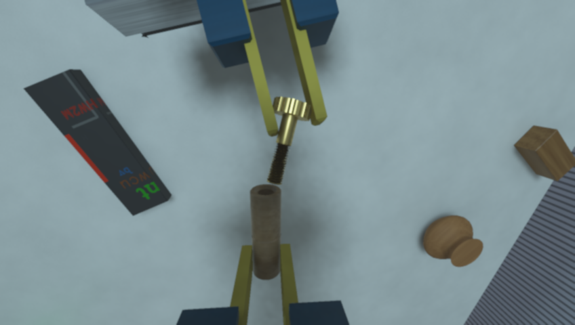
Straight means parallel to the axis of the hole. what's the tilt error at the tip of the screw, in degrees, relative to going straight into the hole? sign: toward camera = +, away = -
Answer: +13°
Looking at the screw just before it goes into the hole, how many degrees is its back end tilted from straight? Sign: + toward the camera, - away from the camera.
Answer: -13°
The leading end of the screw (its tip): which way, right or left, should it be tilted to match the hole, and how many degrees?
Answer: Right, 14°
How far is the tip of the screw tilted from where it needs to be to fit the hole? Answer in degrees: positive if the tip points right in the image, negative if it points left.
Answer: -14°
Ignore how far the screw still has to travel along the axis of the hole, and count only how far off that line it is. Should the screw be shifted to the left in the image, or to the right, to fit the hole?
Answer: It should be shifted to the left.
